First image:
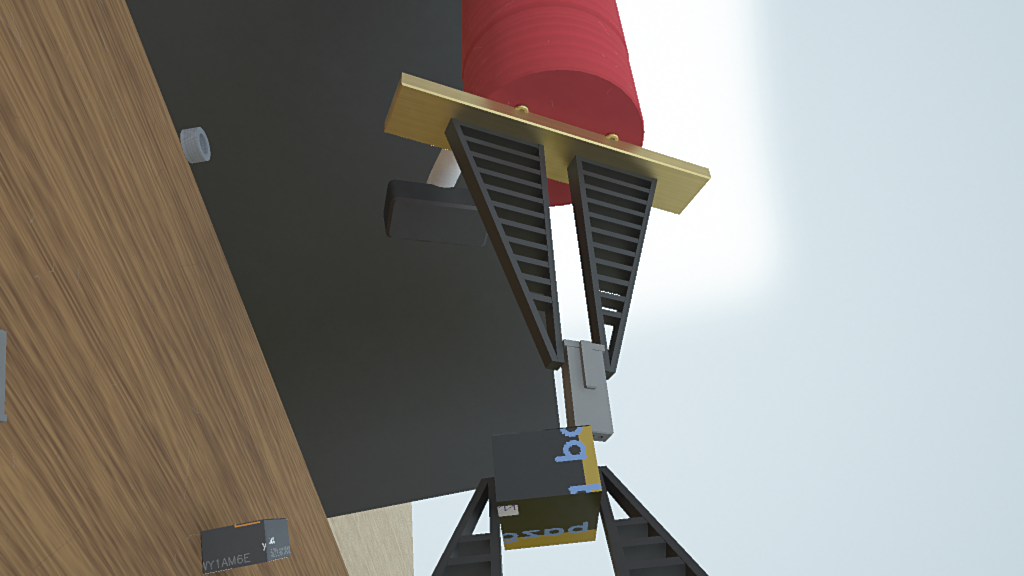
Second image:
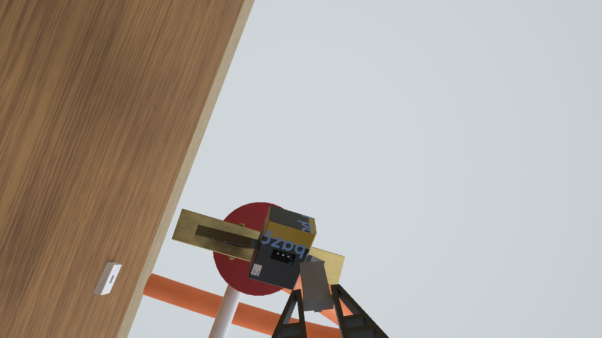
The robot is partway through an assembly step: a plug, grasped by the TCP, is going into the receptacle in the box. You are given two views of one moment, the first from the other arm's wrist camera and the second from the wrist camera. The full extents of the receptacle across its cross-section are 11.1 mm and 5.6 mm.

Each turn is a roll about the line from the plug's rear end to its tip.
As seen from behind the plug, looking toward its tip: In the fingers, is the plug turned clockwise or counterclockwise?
Clockwise
